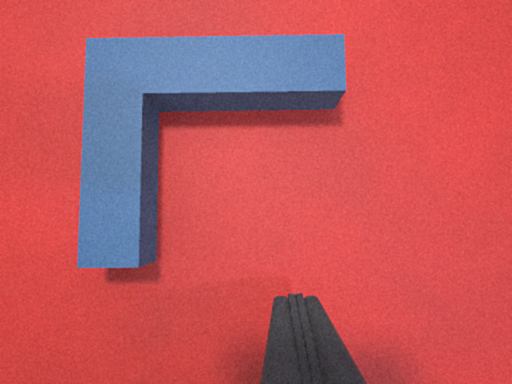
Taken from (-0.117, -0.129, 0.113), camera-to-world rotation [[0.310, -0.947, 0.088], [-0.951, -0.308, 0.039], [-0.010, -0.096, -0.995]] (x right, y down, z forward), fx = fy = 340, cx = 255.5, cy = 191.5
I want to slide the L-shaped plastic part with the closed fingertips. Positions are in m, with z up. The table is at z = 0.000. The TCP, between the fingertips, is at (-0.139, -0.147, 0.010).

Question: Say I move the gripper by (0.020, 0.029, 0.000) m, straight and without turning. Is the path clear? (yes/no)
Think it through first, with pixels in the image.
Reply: Path of the gripper's tip: (294, 315) to (222, 220)
Height above the table: 0.010 m to 0.010 m
Nothing is in the way.
Answer: yes

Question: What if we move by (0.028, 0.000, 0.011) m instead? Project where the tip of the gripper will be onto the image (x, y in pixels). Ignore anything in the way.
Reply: (330, 223)
